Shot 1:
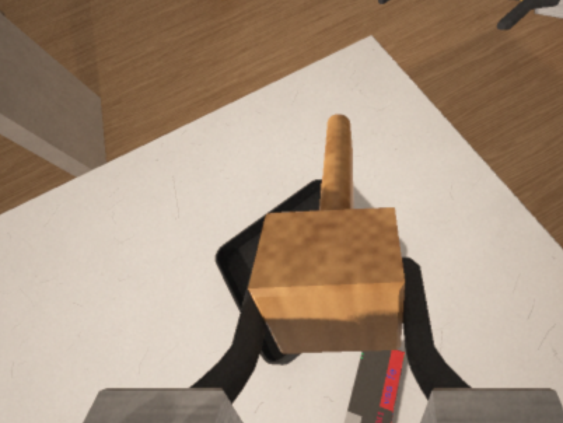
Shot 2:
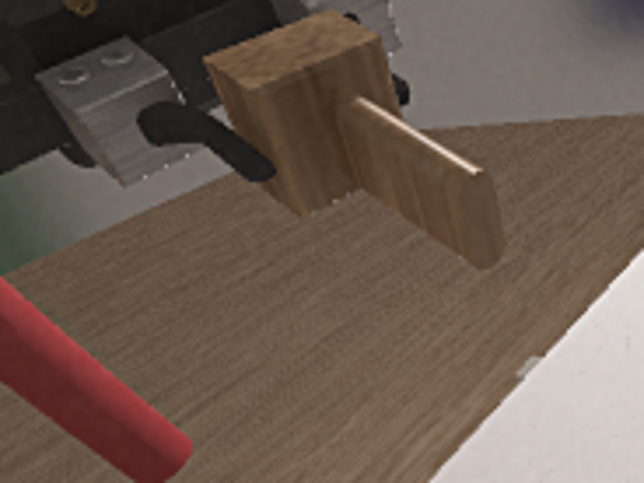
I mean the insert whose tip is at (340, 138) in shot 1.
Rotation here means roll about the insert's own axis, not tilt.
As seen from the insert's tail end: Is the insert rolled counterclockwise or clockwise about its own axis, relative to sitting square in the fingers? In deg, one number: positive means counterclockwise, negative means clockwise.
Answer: 4
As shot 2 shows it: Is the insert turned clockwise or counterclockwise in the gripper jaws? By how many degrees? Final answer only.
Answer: clockwise, 4°
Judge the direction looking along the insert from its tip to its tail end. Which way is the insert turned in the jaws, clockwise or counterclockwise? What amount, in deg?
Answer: clockwise, 4°
